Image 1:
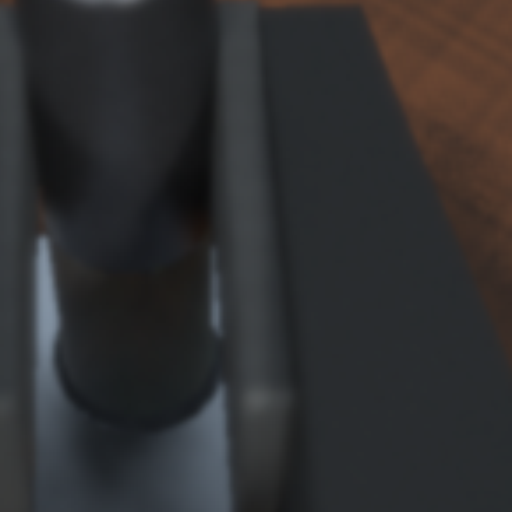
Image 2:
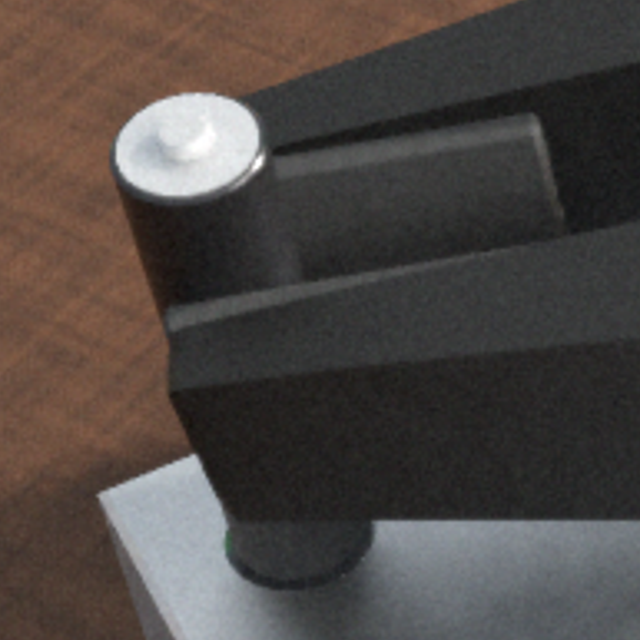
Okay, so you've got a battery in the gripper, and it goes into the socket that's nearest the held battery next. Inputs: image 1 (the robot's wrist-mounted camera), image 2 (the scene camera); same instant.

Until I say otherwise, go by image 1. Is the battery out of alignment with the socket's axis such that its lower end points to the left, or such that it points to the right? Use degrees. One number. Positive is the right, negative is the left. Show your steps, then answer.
Lower end at [138, 352]
30 mm back along its center line: [120, 89]
If it were straight, that would be at [177, 88]
The difference has a component of 55.9 px to the left
At about 17.87 px/mm, that's 55.9 / 17.87 = 3.1 mm
Its tail end leans asin(3.1 / 30) = 6° that way, so its lower end points to the right
So: +6
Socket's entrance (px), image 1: [138, 356]
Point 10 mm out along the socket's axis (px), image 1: [150, 282]
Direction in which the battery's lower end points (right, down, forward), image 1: [0.04, 0.56, 0.82]
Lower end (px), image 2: [299, 528]
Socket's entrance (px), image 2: [300, 533]
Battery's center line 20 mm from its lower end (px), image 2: [253, 371]
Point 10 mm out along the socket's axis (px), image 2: [278, 447]
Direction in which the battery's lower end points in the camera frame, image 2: [0.01, 0.62, 0.79]
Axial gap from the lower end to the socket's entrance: 0.6 mm
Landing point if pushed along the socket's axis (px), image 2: [300, 534]
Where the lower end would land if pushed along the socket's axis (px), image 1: [137, 356]
